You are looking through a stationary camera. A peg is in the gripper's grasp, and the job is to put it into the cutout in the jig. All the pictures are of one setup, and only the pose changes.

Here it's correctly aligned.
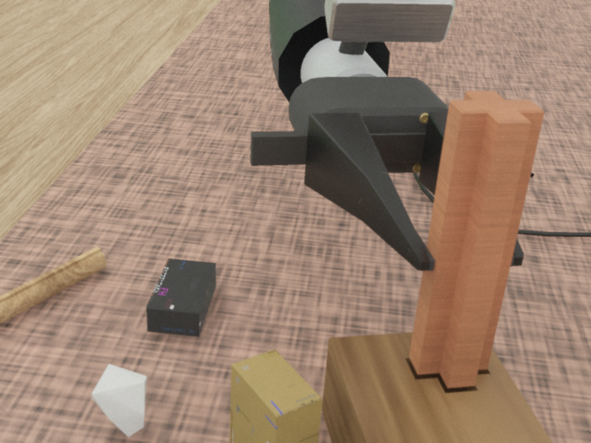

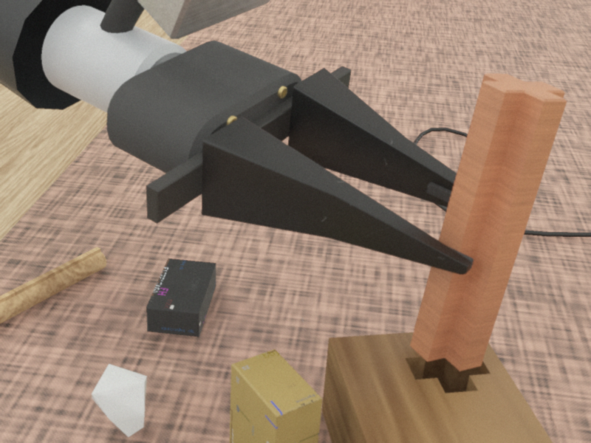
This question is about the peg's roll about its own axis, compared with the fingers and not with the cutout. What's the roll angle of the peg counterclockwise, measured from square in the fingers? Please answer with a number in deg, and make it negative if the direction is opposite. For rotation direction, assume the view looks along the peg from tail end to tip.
-25
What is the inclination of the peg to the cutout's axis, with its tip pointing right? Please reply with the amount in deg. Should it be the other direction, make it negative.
-5
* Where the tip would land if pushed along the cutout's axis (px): (444, 359)

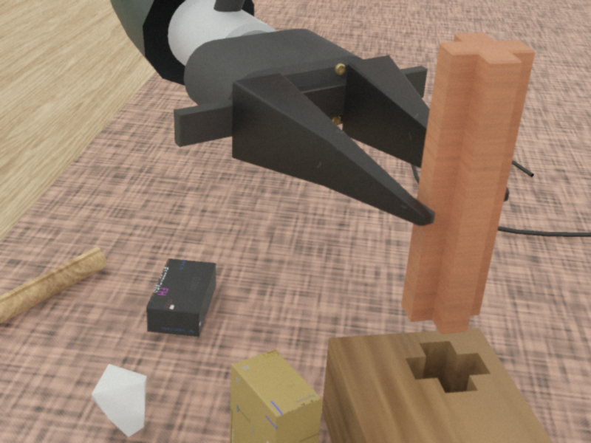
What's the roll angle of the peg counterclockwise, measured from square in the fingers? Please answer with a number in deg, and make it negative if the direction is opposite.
-19
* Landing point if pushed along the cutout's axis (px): (433, 348)
